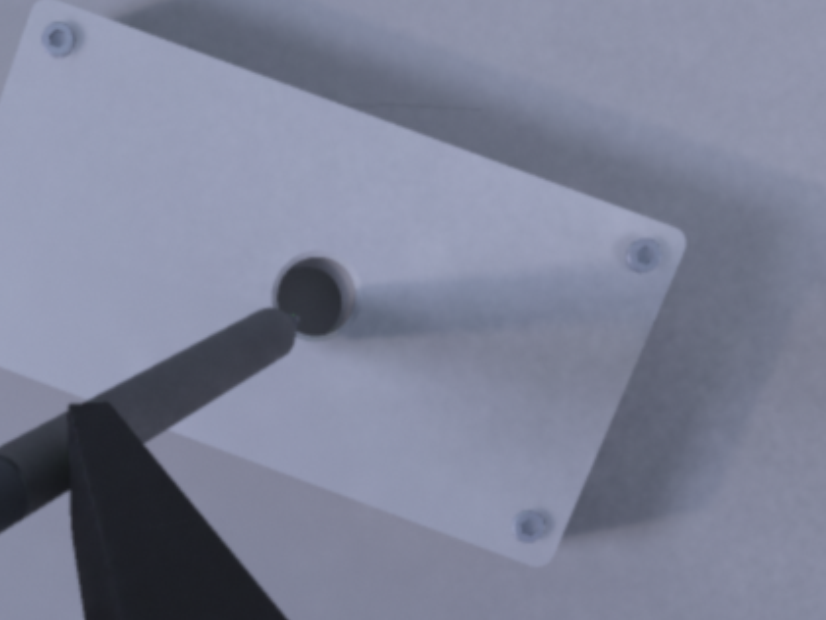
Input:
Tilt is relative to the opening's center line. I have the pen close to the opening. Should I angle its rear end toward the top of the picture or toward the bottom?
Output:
Top
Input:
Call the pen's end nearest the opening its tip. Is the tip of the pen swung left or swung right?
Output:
It's swung right.
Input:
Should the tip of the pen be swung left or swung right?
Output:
It should be swung left.
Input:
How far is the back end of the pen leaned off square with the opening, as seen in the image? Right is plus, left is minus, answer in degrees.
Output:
-24°
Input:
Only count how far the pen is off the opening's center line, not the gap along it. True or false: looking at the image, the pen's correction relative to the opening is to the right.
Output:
True
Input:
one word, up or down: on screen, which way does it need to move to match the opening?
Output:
up
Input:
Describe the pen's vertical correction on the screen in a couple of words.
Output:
Move it up
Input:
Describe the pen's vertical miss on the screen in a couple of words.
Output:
Too far down
